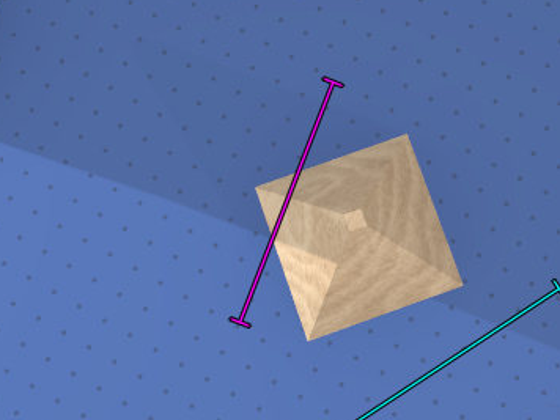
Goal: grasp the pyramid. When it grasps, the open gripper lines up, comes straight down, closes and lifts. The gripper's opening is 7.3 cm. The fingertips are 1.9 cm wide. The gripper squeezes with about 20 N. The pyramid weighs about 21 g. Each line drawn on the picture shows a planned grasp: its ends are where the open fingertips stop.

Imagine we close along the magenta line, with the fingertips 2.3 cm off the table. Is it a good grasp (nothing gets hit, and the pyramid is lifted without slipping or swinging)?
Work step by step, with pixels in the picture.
Open fingertips: [240, 322] and [333, 82]
Way in: clear.
The fingers overlap it by 0.5 cm from their tips.
They meet a corner or a slope.
That's too steep for friction to hold.
Answer: No.
